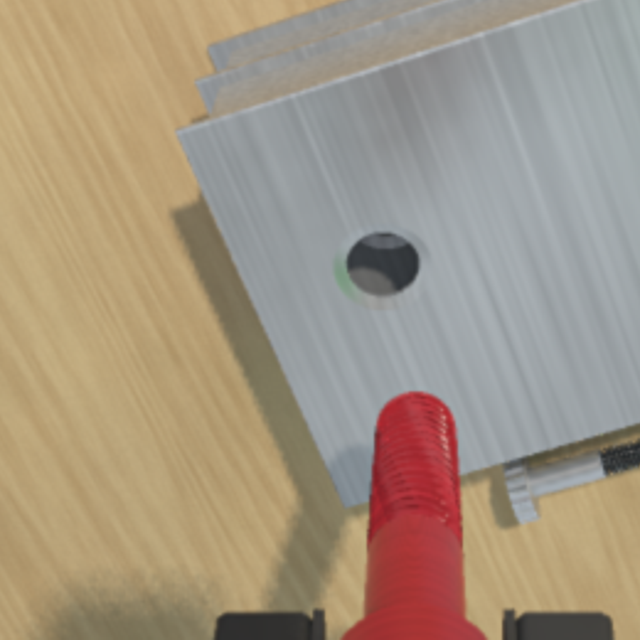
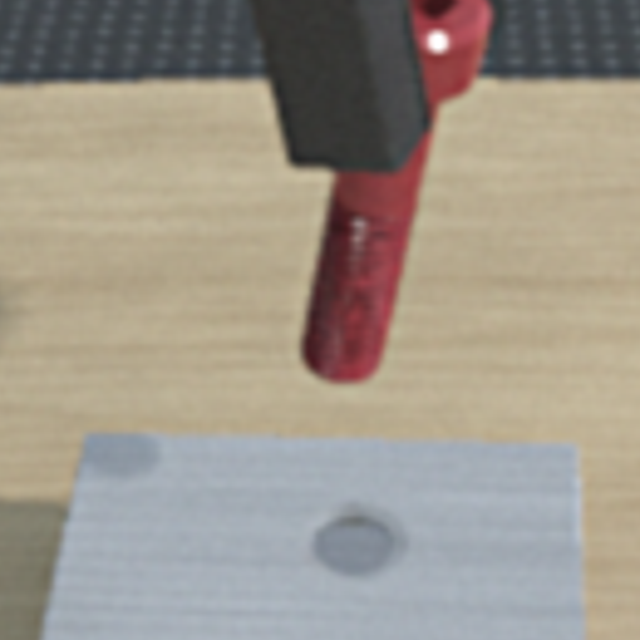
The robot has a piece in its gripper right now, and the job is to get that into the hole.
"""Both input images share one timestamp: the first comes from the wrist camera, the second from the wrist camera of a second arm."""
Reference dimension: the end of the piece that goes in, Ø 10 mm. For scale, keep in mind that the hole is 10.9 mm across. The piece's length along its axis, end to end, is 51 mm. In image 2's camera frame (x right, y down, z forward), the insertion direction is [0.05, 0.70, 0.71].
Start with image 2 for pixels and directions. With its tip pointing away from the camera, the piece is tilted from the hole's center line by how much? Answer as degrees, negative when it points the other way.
4

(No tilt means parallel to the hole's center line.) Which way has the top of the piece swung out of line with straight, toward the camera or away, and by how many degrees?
Toward the camera, 4°

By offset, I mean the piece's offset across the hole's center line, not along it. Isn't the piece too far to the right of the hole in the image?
No

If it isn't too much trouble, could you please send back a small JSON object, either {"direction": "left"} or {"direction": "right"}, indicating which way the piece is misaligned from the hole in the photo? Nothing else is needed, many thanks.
{"direction": "left"}

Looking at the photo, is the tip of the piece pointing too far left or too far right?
It's pointing too far left.

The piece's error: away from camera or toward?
Toward the camera.

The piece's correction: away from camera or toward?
Away from the camera.

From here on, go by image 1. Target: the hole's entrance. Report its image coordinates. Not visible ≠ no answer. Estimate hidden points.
(382,267)

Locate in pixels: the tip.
(415,428)

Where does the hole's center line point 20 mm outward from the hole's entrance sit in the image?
(379,353)

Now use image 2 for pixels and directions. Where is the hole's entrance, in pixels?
(352,541)

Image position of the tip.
(339,357)

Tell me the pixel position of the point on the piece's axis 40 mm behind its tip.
(398,83)

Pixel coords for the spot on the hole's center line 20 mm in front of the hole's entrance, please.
(350,428)

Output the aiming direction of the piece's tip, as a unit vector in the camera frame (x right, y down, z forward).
[-0.12, 0.64, 0.75]

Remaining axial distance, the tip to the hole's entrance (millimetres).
35 mm

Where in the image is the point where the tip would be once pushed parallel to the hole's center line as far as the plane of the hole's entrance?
(345,567)

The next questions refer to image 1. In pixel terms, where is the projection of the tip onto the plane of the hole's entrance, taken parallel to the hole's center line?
(415,262)
